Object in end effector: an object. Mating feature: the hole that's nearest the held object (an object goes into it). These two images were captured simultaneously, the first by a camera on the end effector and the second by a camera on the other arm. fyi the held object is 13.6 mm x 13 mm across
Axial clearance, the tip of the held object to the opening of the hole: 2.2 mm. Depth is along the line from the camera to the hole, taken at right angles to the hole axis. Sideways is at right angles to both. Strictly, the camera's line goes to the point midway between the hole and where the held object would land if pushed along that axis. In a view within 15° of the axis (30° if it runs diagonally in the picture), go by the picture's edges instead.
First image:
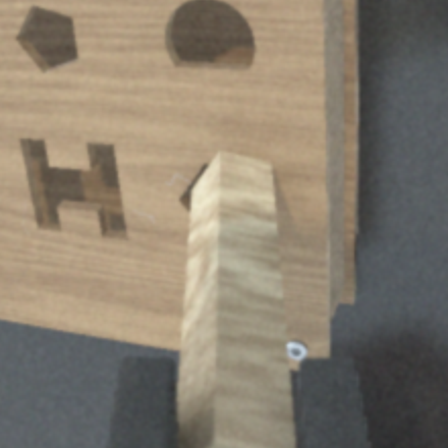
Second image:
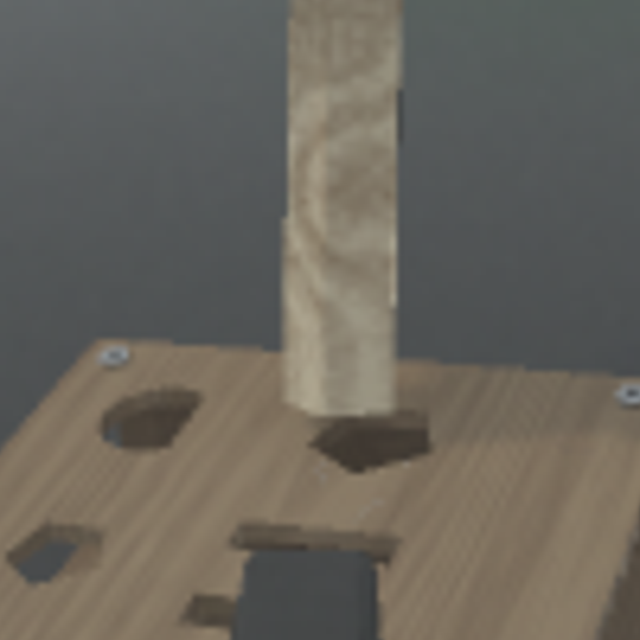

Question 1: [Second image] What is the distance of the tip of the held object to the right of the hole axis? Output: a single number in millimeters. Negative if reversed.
-3
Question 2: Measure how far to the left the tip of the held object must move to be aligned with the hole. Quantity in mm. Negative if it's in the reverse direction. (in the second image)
-3
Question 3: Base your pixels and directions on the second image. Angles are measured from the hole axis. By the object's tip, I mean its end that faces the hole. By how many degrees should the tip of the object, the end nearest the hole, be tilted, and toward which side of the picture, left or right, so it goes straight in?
7.8° to the right
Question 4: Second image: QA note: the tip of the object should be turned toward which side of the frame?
Right
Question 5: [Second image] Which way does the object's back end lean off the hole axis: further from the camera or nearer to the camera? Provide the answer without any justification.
further
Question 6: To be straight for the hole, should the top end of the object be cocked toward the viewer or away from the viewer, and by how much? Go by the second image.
Toward the viewer, 17.3°
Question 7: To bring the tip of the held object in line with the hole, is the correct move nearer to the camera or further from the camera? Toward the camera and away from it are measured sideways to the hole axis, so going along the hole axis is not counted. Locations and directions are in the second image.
nearer
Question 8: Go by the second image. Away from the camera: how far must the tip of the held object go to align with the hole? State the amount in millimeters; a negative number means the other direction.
-5
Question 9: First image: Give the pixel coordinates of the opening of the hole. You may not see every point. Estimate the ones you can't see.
(222, 204)
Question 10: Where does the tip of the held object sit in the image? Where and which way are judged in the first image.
(236, 187)
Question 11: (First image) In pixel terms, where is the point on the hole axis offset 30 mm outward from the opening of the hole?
(152, 307)
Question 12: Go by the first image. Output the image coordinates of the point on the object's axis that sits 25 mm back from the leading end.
(237, 275)
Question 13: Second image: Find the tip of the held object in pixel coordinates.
(344, 403)
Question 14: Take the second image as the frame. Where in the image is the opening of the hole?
(375, 437)
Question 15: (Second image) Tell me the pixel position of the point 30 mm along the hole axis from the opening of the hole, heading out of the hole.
(347, 209)
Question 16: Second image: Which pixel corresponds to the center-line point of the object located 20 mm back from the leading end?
(346, 238)
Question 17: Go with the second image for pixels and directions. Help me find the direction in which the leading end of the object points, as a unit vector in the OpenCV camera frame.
[-0.03, 0.98, 0.22]
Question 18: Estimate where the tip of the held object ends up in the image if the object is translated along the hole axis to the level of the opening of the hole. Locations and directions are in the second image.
(346, 419)
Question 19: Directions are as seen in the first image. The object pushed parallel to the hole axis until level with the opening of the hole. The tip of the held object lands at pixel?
(240, 181)
